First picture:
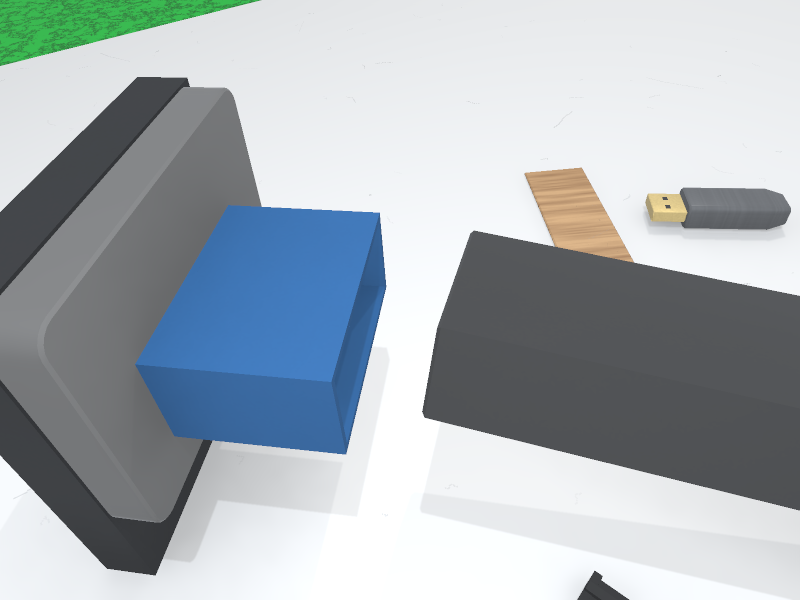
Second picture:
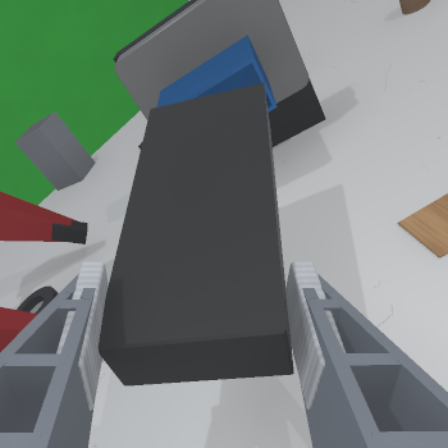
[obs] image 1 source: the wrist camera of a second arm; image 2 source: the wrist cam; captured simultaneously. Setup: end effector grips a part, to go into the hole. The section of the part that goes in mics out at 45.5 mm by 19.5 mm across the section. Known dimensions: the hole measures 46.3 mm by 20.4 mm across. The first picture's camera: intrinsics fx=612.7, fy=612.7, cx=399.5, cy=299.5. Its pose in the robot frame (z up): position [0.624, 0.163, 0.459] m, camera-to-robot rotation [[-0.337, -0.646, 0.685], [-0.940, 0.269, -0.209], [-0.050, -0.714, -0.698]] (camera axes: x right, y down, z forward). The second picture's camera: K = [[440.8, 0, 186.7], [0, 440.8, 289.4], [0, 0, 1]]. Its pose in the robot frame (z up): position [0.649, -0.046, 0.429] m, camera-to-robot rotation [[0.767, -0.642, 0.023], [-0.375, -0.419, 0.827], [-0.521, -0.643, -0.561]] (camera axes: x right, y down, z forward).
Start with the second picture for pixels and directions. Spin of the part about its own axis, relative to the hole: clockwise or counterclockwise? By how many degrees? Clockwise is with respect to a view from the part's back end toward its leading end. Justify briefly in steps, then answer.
Across its leading end, its midline runs from (159, 129) to (265, 106)
Matched to the hole, that would run from (166, 141) to (261, 91)
So it's rolled about 17° clockwise
Answer: clockwise, 17 deg

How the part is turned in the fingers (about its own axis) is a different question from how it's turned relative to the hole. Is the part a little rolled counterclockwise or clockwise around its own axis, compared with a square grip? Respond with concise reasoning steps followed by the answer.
Across its leading end, its midline runs from (159, 129) to (265, 106)
Square in the fingers, that would run from (157, 115) to (265, 120)
So it's rolled about 16° counterclockwise
Answer: counterclockwise

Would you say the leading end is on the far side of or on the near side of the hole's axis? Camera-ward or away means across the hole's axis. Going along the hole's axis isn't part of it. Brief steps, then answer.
The second picture: leading end at (211, 118), hole at (214, 112)
The first picture: leading end at (448, 312), hole at (364, 325)
Let g be the gap along the axis, d the offset away from the second picture's camera, and s the offset to the right in the second picture
s ≈ -1.7 mm
In the second picture it looks 1.8 mm out along the axis: 0.35 g + 0.94 d + 0.01 s = 1.8
In the first picture it looks 17.3 mm out along the axis: 0.98 g + 0.07 d + 0.18 s = 17.3
Solving: g = 18.3 mm, d = -4.9 mm
Answer: near side

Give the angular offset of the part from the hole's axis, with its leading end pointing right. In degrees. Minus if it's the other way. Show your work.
Leading end at (211, 118)
50 mm back along its center line: (206, 195)
If it were straight, that would be at (212, 177)
The difference has a component of 7.0 px left
At about 3.04 px/mm, that's 7.0 / 3.04 = 2.3 mm
Its back end leans asin(2.3 / 50) = 3° that way, so its leading end points right
Answer: 3

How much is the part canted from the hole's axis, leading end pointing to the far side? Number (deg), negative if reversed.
-8

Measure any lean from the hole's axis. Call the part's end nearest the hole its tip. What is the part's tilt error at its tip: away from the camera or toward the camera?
The tip is off by 8° toward the camera.
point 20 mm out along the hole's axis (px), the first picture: (456, 332)
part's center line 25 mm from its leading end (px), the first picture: (570, 339)
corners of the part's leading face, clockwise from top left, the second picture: (152, 109), (262, 83), (268, 126), (166, 148)
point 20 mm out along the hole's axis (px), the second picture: (215, 131)
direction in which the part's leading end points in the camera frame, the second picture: [0.07, -0.77, 0.64]
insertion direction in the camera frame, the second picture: [0.03, -0.67, 0.74]
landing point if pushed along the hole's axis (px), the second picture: (210, 102)
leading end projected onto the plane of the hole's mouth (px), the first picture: (362, 306)

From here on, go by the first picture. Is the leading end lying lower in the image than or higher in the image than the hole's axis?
higher
